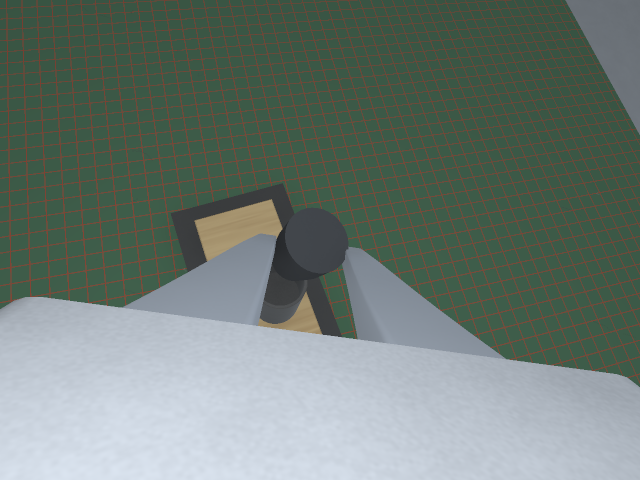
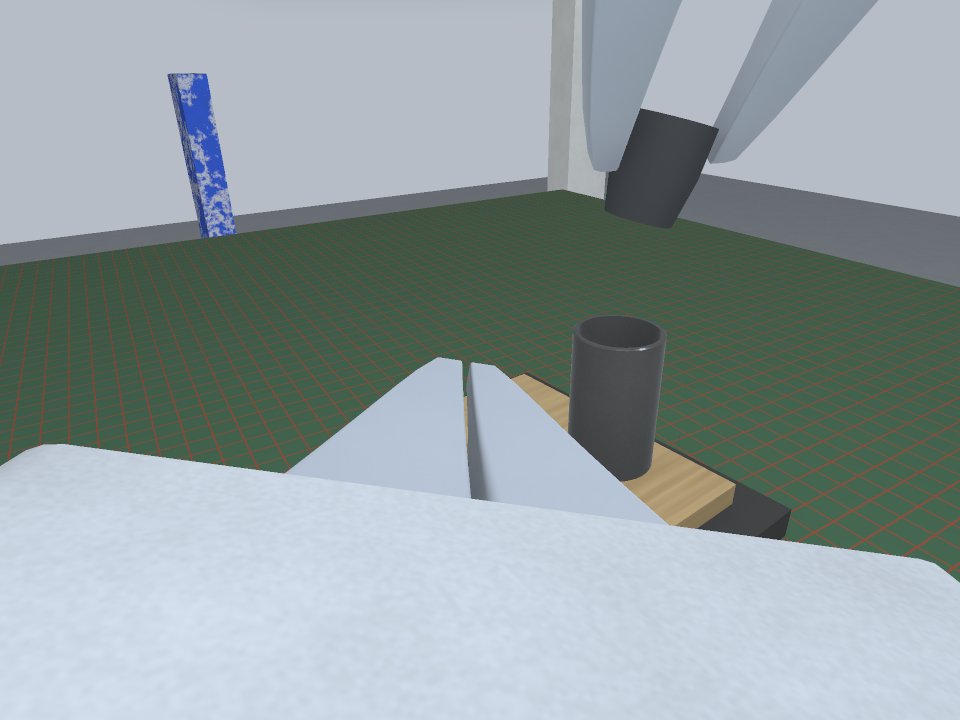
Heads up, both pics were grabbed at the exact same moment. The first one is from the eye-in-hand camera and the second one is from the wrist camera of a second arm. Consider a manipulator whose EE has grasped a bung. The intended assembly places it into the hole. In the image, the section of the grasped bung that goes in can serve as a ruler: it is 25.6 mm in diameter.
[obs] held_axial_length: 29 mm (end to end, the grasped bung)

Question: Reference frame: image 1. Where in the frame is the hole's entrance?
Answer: (280, 281)
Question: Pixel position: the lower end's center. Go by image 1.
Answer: (292, 259)
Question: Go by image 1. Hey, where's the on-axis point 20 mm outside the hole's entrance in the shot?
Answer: (282, 270)
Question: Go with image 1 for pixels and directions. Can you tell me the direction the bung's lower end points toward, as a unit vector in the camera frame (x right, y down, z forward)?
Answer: [-0.39, 0.30, 0.87]
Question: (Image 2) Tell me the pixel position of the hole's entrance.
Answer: (619, 330)
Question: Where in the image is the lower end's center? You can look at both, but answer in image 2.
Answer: (637, 218)
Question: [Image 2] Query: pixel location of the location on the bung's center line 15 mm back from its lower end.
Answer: (654, 167)
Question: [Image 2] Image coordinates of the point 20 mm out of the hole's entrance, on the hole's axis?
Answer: (624, 270)
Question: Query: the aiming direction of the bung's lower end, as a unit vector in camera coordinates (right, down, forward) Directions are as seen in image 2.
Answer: [-0.23, 0.90, 0.37]
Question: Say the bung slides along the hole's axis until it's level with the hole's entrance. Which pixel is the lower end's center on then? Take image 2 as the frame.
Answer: (627, 328)
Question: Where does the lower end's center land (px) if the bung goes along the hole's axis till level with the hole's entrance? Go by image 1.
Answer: (286, 279)
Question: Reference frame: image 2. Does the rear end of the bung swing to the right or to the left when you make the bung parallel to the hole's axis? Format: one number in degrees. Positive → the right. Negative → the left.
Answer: -13
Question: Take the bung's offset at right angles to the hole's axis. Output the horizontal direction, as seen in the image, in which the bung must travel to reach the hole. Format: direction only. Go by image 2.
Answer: left
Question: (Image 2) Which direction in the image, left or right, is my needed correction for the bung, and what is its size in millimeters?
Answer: Left, 2.5 mm
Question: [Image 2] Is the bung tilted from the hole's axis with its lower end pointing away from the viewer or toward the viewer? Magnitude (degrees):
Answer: 7° toward
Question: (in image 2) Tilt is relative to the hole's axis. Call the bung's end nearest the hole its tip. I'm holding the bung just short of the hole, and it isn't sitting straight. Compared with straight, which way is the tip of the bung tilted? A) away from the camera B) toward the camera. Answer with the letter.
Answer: B
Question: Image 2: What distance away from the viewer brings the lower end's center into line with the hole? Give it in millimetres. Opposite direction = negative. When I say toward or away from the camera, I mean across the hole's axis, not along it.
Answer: -2.8
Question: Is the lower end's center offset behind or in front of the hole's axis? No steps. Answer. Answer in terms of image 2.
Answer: Behind
